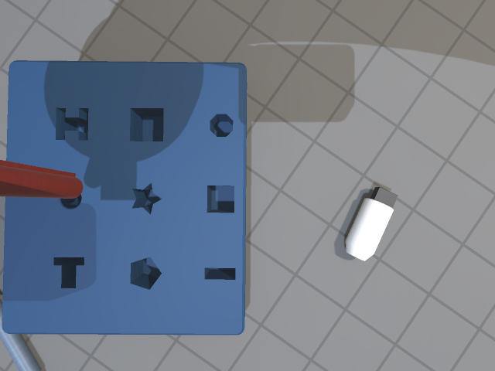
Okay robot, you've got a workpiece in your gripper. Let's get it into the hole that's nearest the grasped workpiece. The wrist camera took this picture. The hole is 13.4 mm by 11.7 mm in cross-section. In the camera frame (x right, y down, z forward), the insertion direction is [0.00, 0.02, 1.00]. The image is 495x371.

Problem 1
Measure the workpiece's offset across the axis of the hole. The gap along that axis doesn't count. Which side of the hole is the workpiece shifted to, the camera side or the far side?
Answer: The camera side, 11.3 mm.

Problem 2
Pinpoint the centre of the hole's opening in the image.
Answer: (70, 198)

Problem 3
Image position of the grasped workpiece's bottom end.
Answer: (72, 187)

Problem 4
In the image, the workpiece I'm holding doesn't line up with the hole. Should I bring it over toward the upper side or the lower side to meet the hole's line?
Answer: lower

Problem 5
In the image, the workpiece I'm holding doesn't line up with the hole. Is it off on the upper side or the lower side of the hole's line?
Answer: upper

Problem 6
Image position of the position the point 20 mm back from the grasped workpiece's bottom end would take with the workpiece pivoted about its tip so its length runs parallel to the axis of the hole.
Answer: (41, 188)

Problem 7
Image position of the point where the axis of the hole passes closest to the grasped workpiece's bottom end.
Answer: (49, 199)

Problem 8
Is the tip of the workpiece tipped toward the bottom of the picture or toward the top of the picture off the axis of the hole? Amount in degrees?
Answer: 4 degrees down

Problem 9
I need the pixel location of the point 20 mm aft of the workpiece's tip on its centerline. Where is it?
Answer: (42, 184)

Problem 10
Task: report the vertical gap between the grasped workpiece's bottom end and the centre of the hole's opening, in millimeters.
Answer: 15.7

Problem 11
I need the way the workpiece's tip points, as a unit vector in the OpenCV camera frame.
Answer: [-0.02, 0.09, 1.00]
